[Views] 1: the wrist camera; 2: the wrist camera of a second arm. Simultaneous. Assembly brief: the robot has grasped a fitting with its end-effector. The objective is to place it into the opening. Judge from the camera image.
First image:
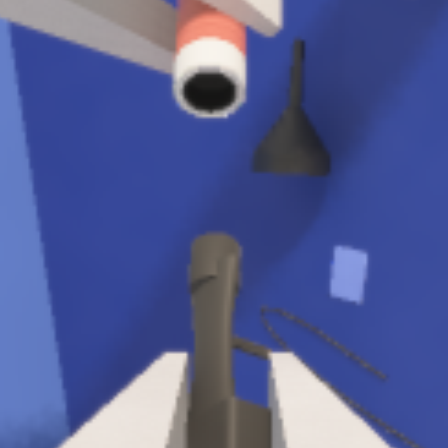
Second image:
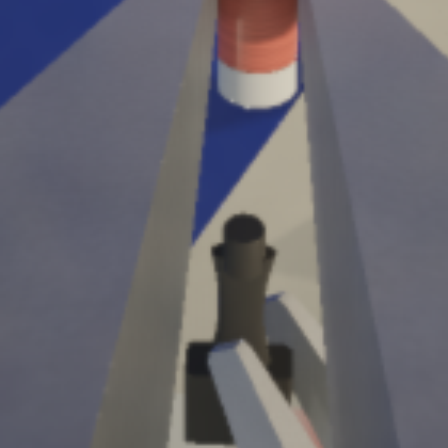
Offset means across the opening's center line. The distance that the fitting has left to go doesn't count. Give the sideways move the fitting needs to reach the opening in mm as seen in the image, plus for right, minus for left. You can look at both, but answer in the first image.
-1.6 mm

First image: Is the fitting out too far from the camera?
Yes

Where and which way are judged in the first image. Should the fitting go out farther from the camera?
No

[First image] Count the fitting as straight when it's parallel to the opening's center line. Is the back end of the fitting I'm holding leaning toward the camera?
No.

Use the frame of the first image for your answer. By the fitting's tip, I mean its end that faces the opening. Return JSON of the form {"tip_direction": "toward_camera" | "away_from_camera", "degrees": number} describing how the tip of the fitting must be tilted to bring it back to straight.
{"tip_direction": "away_from_camera", "degrees": 2}
